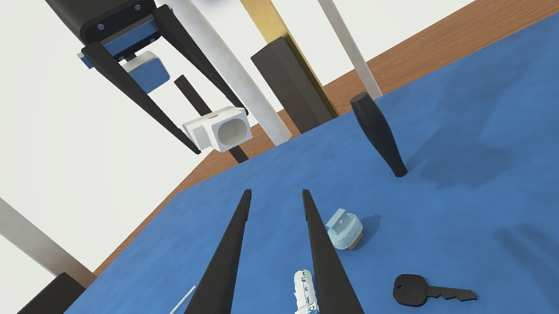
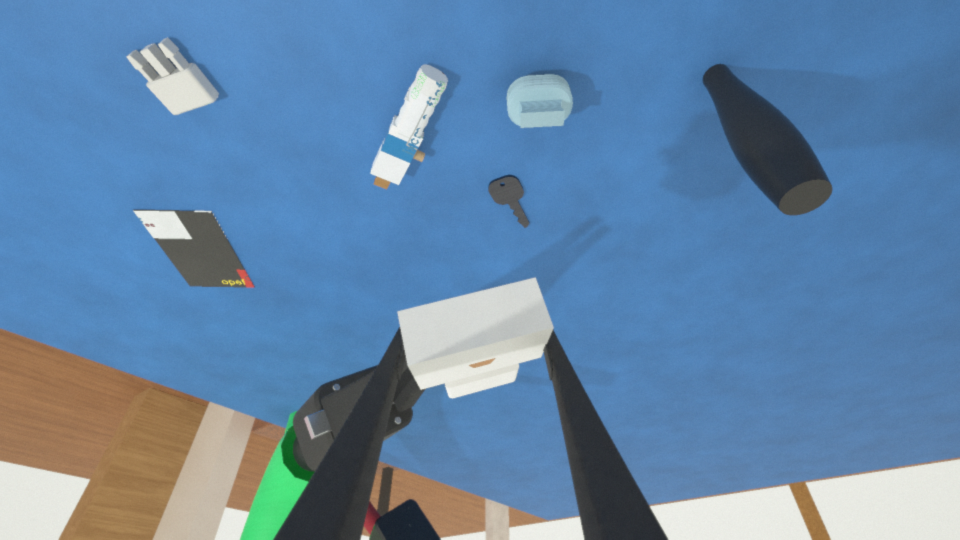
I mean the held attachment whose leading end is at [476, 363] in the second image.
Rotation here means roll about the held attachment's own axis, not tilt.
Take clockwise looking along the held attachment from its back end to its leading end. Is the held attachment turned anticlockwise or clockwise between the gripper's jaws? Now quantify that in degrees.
anticlockwise, 15°

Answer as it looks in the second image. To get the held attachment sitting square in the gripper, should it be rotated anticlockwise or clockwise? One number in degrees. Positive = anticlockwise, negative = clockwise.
-15

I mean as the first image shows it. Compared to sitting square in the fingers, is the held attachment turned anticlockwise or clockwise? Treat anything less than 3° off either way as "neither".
clockwise
